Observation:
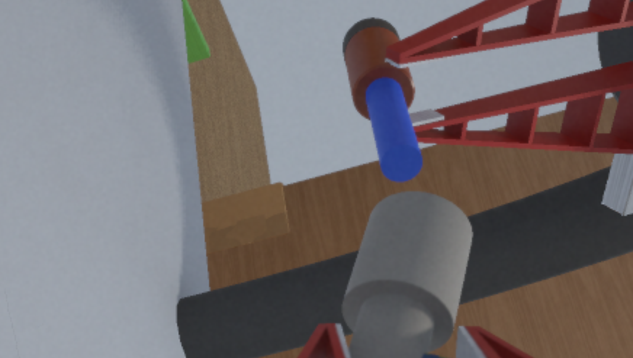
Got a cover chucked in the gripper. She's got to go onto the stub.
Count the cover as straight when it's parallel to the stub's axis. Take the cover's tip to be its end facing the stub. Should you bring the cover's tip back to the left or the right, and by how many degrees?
The left, 20°
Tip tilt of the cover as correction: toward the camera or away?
As correction, the tip should be tilted 7° away from the camera.
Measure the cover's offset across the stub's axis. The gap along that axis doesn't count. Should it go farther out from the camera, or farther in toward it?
Farther out from the camera, 1.3 mm.
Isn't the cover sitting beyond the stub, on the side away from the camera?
No
